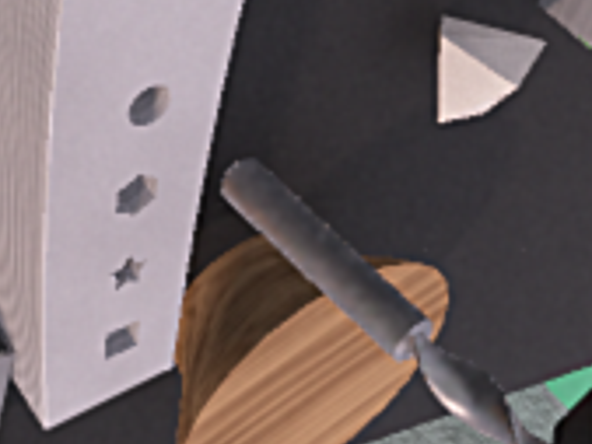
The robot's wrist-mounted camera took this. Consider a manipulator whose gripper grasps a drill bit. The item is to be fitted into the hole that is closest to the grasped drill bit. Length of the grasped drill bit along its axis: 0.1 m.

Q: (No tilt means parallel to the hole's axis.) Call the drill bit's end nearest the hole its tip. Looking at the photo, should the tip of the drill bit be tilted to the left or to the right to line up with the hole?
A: To the right.
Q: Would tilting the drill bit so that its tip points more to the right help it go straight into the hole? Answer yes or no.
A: yes
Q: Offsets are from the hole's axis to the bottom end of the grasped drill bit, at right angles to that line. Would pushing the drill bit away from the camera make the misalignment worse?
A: Yes
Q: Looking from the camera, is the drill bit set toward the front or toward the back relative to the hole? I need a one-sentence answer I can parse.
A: It is set toward the back.
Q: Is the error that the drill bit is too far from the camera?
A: Yes
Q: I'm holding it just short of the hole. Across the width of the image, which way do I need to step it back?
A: To the left.
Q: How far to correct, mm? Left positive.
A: 3.9 mm
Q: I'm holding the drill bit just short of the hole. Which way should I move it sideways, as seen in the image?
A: Left.
